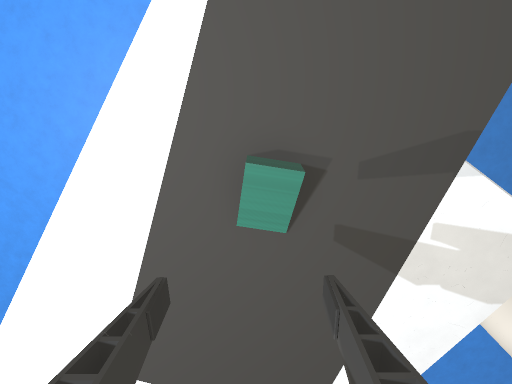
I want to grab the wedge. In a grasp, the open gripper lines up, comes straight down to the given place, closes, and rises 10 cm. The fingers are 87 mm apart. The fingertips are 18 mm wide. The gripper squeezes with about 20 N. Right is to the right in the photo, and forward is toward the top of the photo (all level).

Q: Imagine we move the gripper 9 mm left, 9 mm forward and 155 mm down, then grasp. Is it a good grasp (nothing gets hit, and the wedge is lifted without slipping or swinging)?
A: No.

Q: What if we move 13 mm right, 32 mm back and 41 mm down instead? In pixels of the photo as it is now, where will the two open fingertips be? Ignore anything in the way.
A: [206, 291] and [325, 289]

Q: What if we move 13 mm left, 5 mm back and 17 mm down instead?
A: [156, 279] and [294, 277]

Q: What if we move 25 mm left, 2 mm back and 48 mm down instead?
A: [154, 250] and [273, 248]

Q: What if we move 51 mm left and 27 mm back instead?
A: [88, 327] and [233, 326]

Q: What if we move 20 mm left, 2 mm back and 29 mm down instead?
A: [152, 264] and [282, 262]

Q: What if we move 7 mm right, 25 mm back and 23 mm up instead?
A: [174, 358] and [342, 357]

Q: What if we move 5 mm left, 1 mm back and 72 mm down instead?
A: [189, 233] and [297, 231]

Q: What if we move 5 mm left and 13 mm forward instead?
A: [158, 270] and [316, 268]
